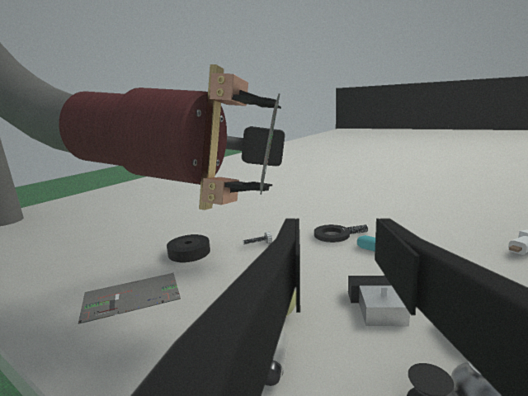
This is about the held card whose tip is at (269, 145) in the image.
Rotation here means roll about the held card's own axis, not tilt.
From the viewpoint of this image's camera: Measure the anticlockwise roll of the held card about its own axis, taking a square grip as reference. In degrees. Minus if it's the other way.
-4

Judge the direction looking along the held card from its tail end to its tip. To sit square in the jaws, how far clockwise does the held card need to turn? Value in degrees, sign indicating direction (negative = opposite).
4
